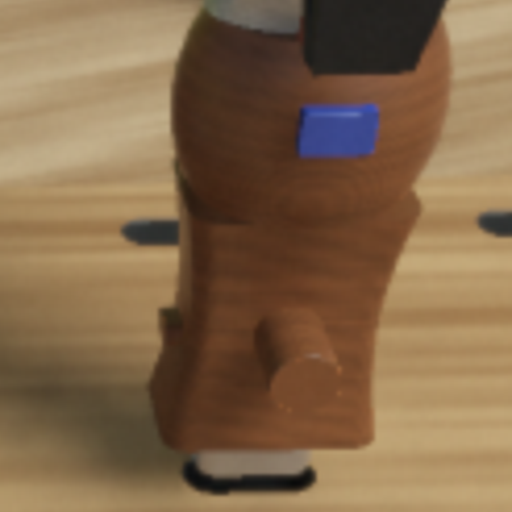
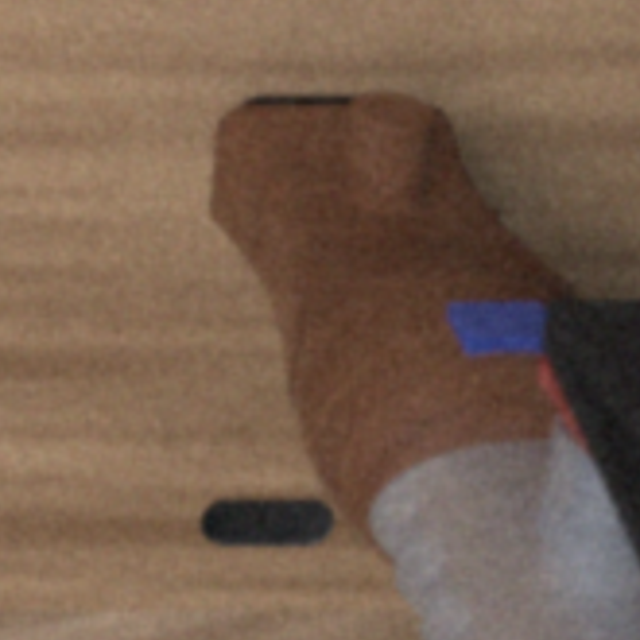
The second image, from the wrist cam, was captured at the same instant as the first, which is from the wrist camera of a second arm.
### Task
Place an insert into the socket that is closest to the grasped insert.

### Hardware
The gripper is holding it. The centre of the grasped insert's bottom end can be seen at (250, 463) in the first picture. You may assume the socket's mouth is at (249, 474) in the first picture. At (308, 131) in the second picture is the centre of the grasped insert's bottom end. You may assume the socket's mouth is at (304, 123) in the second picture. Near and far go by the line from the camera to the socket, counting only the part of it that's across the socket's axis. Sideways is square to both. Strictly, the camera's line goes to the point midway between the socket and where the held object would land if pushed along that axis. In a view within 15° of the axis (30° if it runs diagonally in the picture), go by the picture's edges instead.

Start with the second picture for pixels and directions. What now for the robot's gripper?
It's lined up and straight, so slide it straight in.

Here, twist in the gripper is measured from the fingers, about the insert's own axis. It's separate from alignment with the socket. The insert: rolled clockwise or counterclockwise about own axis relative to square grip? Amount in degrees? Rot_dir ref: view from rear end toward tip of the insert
0°

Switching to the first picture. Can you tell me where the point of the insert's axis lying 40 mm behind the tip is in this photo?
(305, 114)

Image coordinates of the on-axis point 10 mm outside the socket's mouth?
(261, 396)

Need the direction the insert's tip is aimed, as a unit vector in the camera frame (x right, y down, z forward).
[0.03, 0.79, 0.61]

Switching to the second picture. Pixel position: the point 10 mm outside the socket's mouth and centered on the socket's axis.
(335, 179)

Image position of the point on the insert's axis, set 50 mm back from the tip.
(523, 508)

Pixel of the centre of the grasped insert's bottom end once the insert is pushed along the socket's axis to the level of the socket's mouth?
(304, 123)

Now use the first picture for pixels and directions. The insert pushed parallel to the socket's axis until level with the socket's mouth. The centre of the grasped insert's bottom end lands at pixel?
(249, 474)
